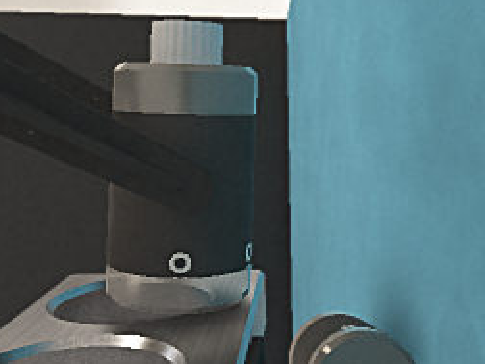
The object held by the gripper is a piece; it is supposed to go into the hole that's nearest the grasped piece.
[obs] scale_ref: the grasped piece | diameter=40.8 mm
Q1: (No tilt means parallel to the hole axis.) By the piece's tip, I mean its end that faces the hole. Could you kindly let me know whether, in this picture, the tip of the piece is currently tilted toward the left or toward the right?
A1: The tip is tilted toward the left.

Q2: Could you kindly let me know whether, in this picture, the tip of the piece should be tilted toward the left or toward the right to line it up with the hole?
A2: The tip should be tilted toward the right.

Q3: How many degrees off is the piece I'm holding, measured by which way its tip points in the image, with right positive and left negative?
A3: -4°

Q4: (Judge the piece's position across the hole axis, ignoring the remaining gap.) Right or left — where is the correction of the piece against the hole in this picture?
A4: Left

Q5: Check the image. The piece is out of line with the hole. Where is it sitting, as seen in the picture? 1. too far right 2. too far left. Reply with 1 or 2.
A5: 1

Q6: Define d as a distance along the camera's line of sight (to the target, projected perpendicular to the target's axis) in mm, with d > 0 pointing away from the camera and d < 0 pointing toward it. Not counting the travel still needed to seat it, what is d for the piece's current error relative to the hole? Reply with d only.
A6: -8.7

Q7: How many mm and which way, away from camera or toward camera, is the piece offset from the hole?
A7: 8.7 mm toward the camera.
